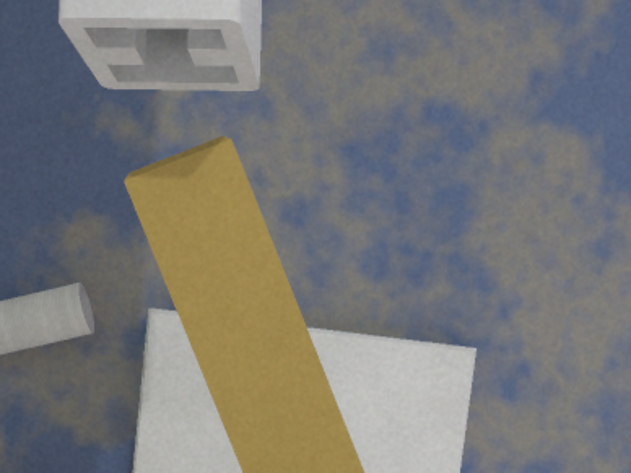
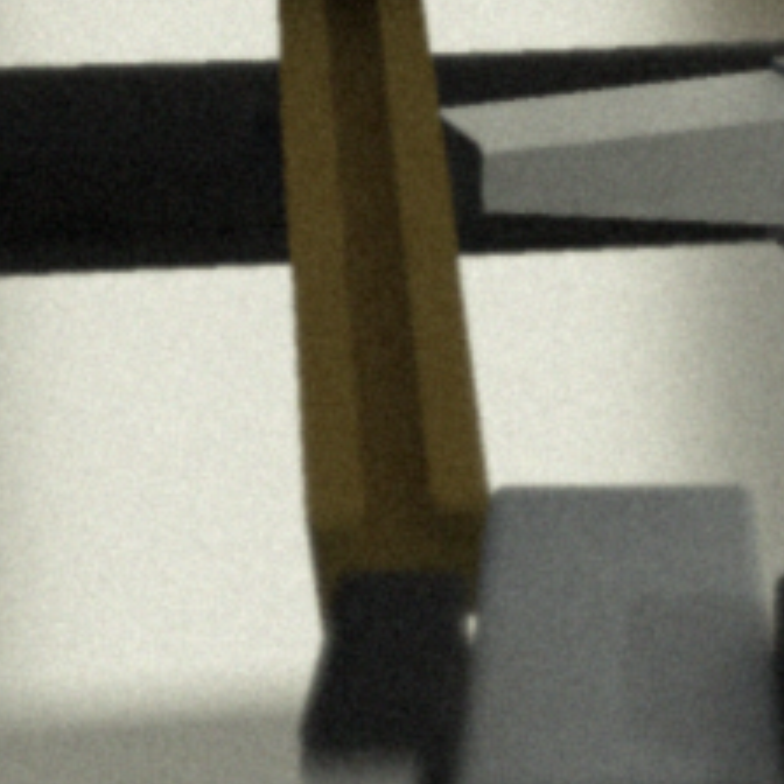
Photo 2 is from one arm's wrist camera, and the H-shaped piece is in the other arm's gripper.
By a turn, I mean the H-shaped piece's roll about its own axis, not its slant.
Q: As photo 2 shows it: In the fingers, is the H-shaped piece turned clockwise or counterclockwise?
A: Counterclockwise

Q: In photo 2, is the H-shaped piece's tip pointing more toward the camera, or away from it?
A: Toward
